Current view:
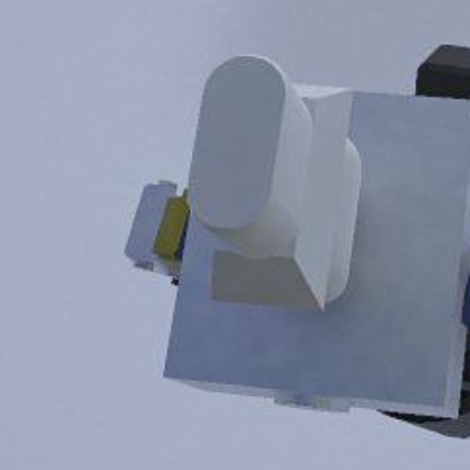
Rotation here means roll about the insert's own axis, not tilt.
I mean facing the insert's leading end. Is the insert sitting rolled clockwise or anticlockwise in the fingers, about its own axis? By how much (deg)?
Anticlockwise, 7.6 degrees
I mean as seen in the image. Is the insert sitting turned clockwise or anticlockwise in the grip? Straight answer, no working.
Anticlockwise
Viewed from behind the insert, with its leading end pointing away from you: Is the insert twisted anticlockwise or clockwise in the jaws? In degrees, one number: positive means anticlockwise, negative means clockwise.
-7.6
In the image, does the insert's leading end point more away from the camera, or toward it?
Toward
